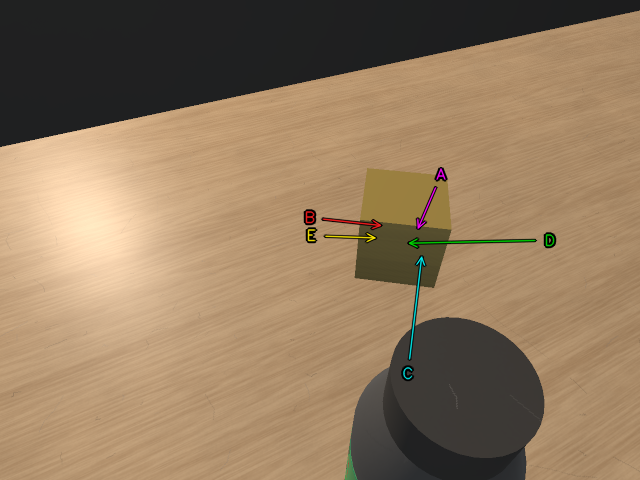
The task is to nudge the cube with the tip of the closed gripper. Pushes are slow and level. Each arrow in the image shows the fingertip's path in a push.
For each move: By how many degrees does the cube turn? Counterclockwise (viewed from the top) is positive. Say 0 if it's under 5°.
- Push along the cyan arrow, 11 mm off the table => 26
